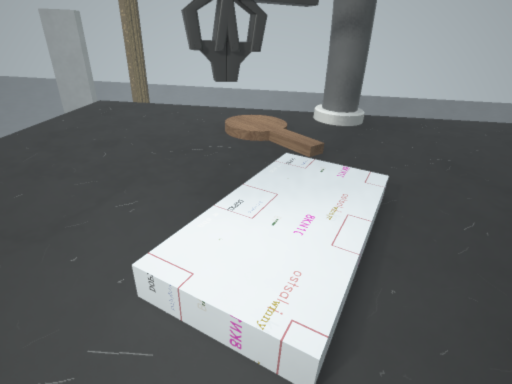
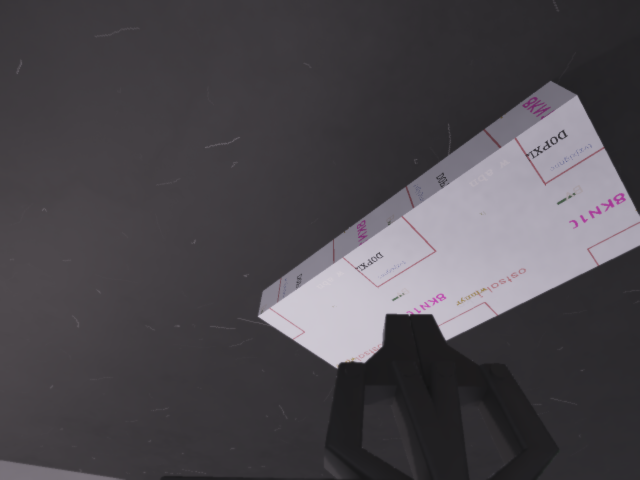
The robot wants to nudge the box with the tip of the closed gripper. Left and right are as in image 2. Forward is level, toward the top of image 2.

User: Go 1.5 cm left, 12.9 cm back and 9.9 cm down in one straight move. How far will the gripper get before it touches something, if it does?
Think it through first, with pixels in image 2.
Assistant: Path of the gripper's tip: (407, 324) to (341, 334)
Height above the table: 10.4 cm to 0.5 cm
After 13.5 cm, a finger hits the box at (335, 338).
Answer: About 13.5 cm
